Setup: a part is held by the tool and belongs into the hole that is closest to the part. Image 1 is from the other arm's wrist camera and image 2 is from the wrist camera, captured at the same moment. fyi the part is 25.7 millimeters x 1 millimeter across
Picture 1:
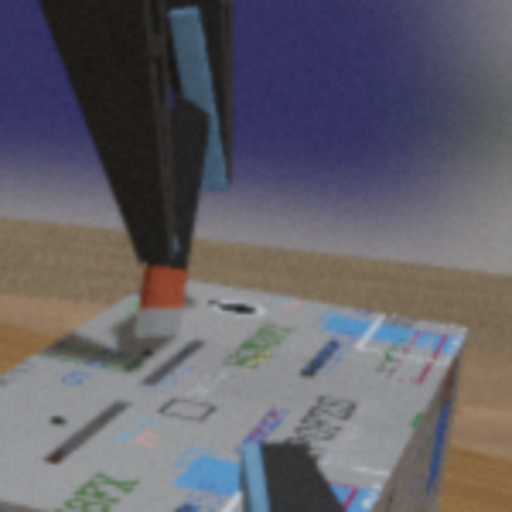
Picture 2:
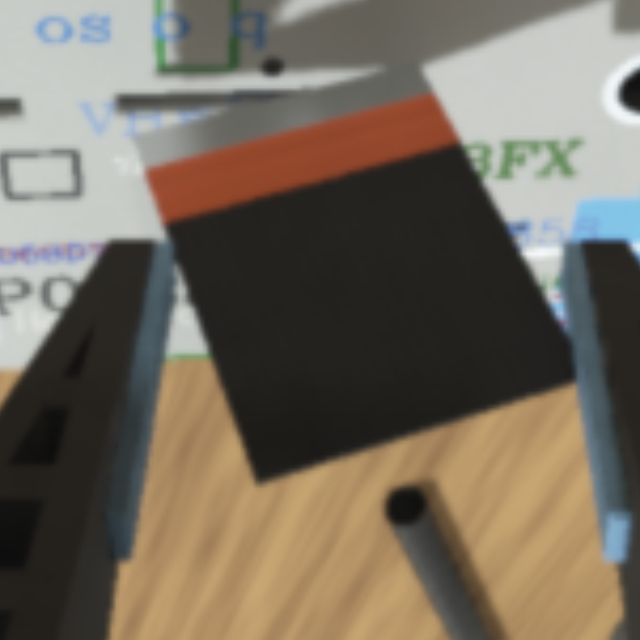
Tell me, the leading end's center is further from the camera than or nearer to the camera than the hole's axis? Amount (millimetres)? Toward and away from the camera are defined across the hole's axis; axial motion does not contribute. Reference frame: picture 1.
further, 1.2 mm
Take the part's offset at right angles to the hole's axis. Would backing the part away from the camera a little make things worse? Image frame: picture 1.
Yes
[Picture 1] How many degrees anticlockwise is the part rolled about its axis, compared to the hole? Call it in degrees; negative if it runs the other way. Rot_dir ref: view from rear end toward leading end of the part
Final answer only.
4.1
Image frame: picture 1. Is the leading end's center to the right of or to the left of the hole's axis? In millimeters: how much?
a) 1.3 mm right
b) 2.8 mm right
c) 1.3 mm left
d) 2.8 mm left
d
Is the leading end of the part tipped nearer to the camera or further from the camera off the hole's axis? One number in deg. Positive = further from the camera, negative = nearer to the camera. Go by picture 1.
-13.0
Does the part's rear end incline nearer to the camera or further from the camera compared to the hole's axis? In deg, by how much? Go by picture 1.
further, 13.0 degrees
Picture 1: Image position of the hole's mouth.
(174, 360)
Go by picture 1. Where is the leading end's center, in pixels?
(157, 335)
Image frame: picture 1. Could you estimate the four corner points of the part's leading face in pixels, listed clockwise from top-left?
(134, 336), (172, 333), (178, 334), (140, 337)
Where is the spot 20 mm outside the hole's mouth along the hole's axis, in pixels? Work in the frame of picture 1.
(187, 227)
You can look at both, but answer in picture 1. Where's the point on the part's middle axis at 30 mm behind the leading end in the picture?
(189, 134)
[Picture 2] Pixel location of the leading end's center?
(278, 101)
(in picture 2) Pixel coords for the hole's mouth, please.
(270, 100)
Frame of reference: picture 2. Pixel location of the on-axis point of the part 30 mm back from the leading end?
(404, 378)
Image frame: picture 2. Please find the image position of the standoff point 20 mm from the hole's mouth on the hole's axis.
(290, 279)
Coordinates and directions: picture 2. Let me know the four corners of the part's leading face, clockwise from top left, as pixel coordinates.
(133, 134), (416, 61), (415, 69), (134, 142)
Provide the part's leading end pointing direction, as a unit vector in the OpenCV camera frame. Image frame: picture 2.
[-0.35, -0.69, 0.64]
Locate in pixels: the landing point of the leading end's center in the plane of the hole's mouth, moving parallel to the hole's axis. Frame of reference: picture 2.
(275, 75)
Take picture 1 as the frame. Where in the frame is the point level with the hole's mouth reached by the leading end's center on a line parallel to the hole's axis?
(155, 355)
